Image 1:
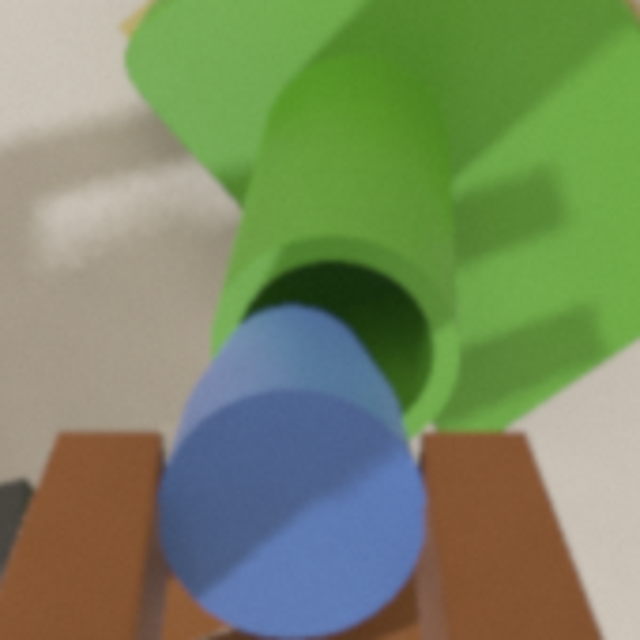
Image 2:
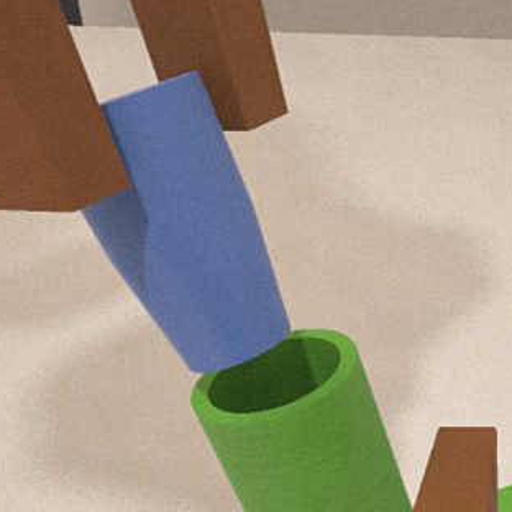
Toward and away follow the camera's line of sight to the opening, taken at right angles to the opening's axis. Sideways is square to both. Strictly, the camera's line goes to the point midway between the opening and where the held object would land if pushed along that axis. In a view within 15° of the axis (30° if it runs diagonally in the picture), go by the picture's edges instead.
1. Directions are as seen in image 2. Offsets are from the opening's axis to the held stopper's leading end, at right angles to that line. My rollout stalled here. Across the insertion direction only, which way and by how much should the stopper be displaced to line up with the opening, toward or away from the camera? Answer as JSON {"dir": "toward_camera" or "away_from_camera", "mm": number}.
{"dir": "away_from_camera", "mm": 2.6}

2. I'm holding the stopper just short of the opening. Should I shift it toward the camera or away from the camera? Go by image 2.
I should shift it away from the camera.

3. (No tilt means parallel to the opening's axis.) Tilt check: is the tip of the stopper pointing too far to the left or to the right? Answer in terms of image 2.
right

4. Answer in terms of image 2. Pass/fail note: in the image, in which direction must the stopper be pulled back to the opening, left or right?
Right

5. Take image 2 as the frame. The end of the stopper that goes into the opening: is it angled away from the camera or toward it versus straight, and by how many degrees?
Toward the camera, 9.3°
